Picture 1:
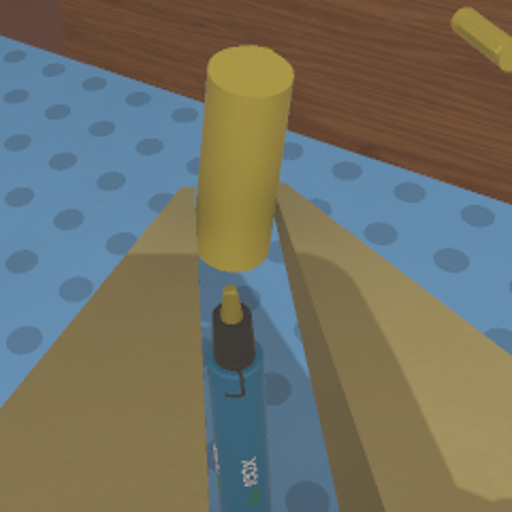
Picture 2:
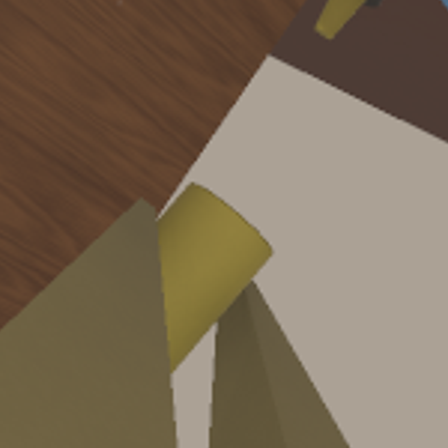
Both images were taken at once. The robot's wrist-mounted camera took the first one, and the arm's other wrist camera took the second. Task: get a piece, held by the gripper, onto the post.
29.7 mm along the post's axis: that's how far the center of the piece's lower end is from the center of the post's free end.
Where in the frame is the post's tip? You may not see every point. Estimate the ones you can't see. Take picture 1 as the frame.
(229, 289)
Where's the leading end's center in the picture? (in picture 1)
(231, 243)
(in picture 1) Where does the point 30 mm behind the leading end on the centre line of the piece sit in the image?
(245, 114)
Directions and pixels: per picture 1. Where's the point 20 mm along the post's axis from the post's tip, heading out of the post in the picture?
(224, 217)
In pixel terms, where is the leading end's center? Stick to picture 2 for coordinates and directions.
(232, 217)
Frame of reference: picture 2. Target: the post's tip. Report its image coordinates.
(322, 33)
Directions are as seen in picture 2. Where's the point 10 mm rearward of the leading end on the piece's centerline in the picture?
(181, 277)
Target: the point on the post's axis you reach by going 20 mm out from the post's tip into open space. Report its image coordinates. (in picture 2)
(243, 149)
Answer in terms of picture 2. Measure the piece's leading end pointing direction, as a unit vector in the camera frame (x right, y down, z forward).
[0.65, -0.75, 0.14]
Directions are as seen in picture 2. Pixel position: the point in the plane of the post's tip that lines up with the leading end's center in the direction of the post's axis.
(361, 26)
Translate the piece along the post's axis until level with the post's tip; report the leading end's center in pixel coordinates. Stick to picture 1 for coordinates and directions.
(239, 359)
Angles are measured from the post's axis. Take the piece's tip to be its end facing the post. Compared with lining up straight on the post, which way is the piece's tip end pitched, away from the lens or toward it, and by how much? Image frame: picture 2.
Away from the lens, 6°
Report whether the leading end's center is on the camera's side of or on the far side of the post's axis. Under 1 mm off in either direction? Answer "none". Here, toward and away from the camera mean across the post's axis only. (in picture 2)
Camera's side
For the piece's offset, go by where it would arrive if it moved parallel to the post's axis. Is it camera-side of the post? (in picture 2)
Yes.
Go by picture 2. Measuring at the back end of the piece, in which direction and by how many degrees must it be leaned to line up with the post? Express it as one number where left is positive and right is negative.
-6°
